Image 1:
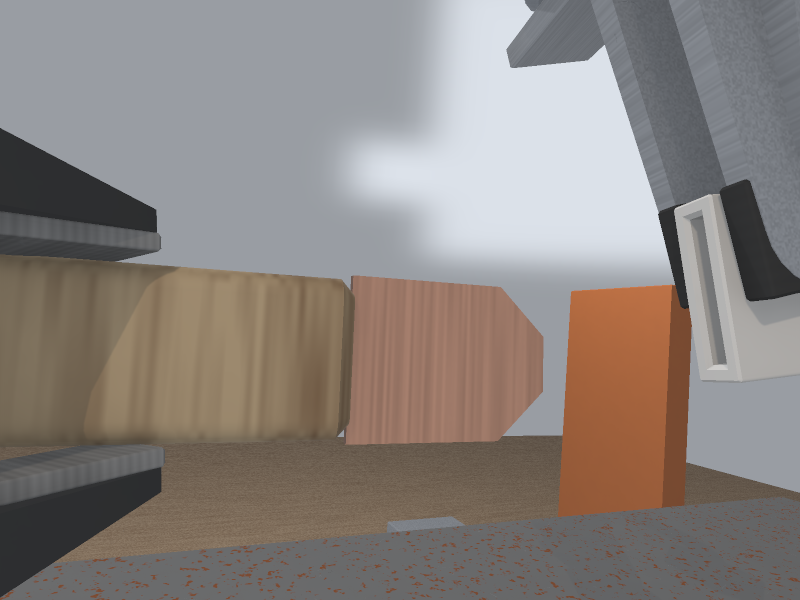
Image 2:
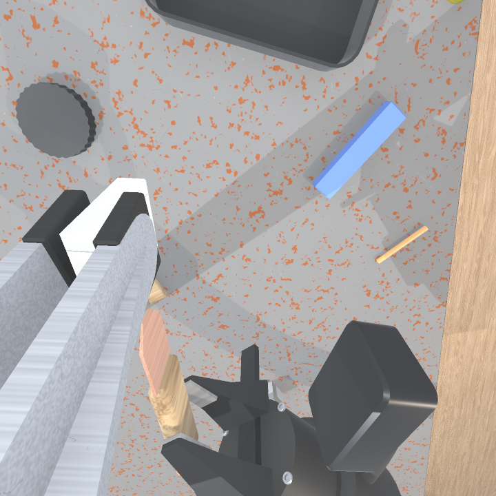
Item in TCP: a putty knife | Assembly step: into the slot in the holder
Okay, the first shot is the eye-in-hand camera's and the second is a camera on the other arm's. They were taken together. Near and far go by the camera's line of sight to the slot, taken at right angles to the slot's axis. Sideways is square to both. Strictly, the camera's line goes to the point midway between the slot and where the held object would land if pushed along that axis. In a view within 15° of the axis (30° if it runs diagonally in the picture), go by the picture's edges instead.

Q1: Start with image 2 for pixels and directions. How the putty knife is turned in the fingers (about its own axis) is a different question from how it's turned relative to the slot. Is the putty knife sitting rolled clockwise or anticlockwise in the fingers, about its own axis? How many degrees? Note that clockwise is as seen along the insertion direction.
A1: clockwise, 1°

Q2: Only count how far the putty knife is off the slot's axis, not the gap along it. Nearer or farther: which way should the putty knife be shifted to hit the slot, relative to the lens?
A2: Nearer

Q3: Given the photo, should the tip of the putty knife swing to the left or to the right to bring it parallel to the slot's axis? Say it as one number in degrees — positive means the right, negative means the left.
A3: 2

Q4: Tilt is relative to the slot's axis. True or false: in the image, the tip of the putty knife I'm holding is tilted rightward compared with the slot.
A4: False
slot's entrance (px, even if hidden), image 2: (128, 274)
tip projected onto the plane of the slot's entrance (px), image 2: (130, 255)
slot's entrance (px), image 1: (704, 290)
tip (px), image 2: (145, 315)

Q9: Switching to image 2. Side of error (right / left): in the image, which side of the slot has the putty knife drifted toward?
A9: Right

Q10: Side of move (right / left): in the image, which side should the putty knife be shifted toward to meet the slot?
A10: Left
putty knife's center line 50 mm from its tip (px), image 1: (207, 354)
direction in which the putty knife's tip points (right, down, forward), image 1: [0.95, 0.06, 0.32]
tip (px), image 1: (541, 364)

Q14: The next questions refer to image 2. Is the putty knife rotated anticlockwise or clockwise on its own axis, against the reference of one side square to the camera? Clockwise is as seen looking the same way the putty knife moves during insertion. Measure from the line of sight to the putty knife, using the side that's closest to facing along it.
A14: anticlockwise
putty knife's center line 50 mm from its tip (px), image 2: (171, 398)

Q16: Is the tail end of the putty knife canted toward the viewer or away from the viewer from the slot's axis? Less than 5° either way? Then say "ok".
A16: toward
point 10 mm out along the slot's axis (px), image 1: (652, 294)
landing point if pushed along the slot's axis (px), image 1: (698, 347)
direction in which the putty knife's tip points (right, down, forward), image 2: [-0.07, -0.88, -0.47]
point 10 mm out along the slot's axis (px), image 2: (135, 298)
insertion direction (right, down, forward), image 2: [0.03, -0.81, -0.58]

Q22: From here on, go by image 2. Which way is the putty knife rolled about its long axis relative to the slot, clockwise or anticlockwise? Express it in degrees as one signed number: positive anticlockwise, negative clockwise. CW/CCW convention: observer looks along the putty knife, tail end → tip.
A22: -3
